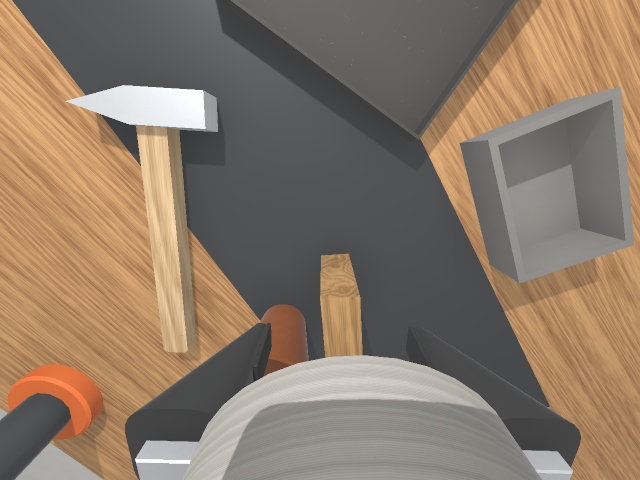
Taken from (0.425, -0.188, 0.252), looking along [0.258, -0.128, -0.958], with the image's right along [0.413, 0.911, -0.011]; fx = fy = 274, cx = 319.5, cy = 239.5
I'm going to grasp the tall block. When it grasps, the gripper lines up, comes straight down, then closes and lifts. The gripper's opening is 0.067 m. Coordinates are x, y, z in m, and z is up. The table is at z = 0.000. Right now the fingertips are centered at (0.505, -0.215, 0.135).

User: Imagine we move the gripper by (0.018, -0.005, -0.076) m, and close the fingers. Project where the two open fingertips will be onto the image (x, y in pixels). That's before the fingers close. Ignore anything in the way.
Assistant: (293, 294) and (379, 296)

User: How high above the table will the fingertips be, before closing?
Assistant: 0.059 m

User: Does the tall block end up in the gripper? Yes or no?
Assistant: Yes

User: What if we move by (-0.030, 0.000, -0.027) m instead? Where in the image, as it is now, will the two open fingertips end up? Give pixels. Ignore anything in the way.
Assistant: (255, 262) and (374, 265)

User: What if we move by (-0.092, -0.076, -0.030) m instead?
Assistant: (82, 216) and (204, 219)
